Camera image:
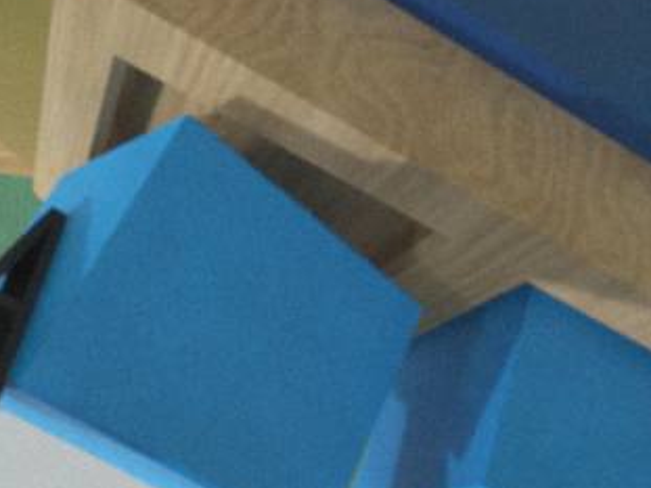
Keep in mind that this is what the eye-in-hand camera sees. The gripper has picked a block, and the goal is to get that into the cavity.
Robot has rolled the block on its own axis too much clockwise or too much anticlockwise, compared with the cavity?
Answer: clockwise

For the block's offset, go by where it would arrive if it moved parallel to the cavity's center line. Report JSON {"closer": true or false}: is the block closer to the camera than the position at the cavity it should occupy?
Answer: {"closer": true}

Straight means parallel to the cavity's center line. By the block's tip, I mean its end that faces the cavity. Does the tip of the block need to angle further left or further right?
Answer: Further left

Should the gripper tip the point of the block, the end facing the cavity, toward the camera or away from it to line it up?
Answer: Away from it

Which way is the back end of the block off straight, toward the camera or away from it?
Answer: Away from the camera, by 4°.

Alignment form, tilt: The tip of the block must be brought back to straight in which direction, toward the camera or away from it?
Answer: The tip must be brought back 4° away from the camera.
